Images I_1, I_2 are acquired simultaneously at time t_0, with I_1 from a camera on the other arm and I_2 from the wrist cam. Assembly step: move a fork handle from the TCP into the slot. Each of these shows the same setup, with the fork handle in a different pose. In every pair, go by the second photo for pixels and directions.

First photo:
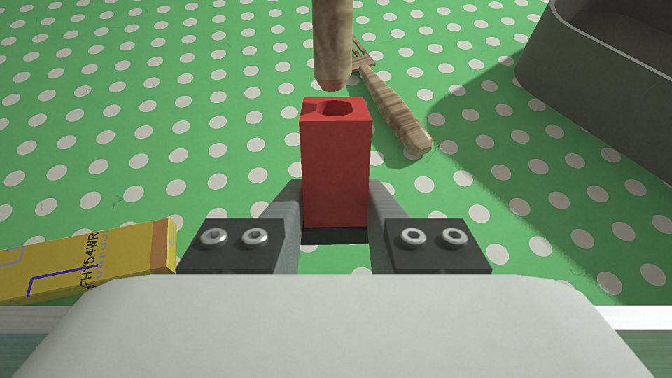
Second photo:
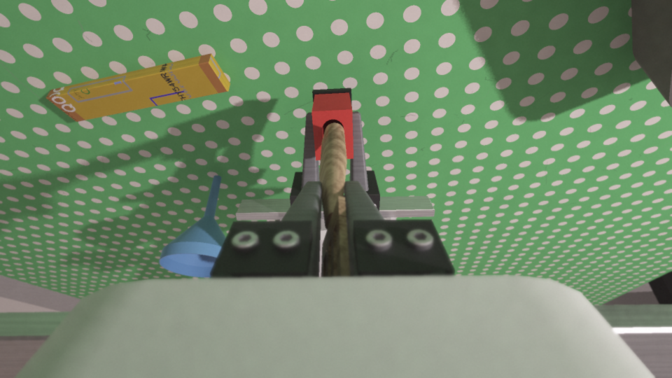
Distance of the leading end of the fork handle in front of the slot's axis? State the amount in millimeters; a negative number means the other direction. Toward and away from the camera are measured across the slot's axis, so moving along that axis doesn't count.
2
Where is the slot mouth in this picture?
[333, 135]
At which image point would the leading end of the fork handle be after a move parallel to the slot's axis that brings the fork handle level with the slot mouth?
[332, 131]
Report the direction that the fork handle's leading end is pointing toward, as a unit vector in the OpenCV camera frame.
[-0.01, -0.48, 0.87]

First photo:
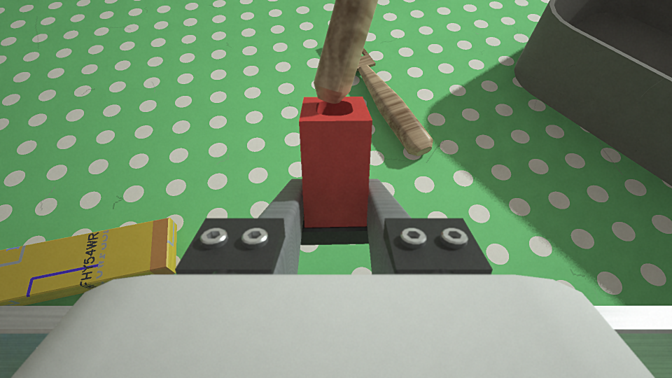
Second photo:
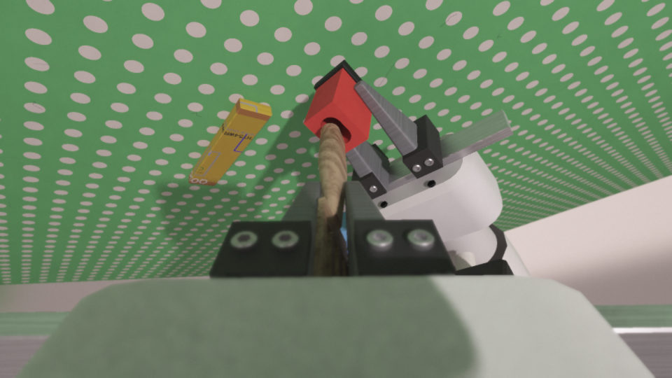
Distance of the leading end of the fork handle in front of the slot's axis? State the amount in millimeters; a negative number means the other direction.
-1
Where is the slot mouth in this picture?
[336, 131]
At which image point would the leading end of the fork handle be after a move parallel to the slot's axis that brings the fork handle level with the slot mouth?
[333, 132]
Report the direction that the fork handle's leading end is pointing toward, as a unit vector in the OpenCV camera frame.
[-0.01, -0.48, 0.87]
